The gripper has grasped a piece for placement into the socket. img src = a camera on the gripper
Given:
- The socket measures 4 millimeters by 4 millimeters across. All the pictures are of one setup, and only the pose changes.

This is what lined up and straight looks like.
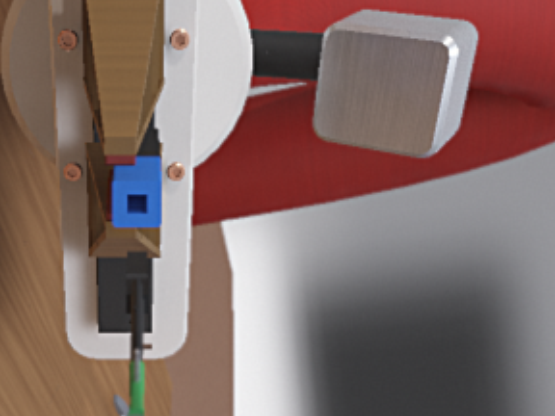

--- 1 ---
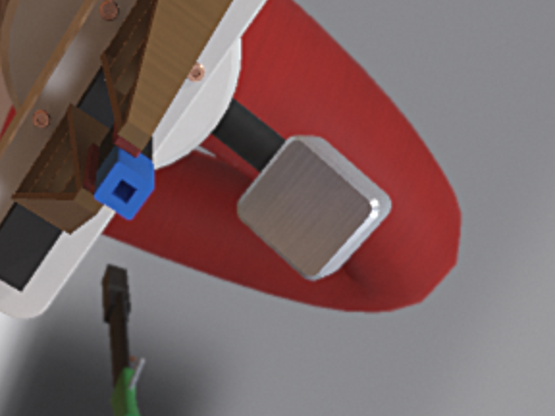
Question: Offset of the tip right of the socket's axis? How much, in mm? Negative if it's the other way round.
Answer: -1.2
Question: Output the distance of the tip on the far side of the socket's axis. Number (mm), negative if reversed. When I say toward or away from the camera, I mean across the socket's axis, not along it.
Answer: -0.1
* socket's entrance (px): (124, 191)

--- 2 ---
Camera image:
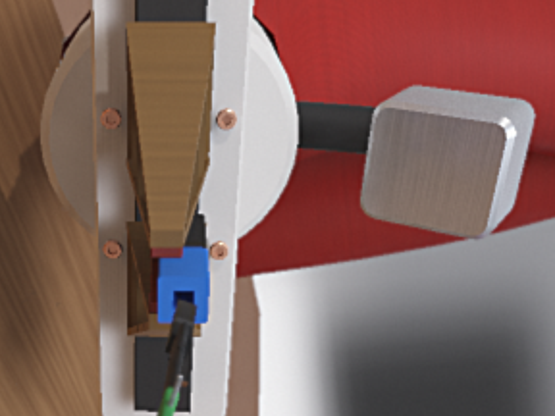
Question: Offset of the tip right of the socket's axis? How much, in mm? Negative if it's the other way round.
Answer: 0.2
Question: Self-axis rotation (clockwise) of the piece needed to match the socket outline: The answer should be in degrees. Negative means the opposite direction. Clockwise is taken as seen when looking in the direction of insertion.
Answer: -16
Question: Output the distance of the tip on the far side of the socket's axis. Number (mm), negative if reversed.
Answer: -2.4
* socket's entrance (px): (183, 300)
